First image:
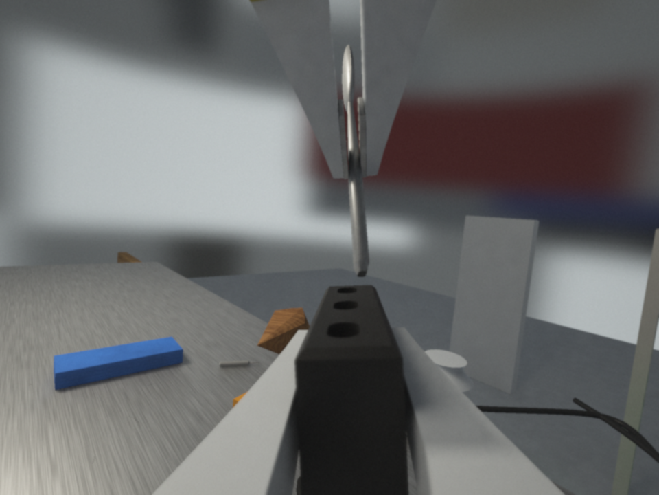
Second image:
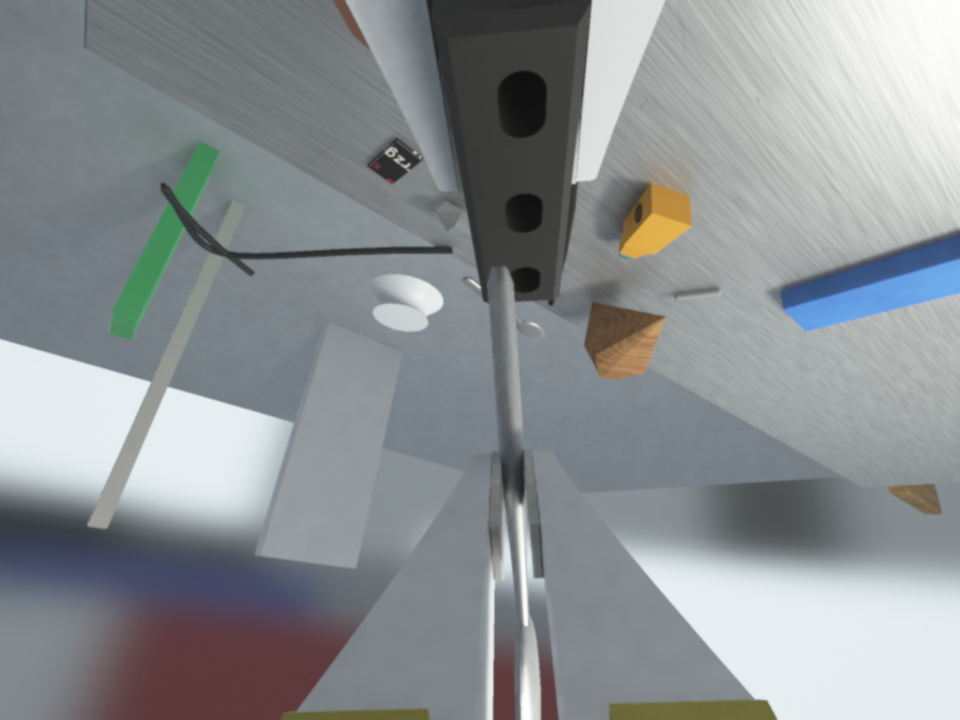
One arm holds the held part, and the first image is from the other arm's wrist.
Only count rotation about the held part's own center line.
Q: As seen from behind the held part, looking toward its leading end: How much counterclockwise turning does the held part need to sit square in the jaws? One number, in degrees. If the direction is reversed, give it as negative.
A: -8.0
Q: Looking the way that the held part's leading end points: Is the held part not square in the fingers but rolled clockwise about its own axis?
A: no
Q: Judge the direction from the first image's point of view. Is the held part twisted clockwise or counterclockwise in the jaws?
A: clockwise
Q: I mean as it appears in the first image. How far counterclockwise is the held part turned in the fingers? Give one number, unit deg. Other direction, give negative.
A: -8.0
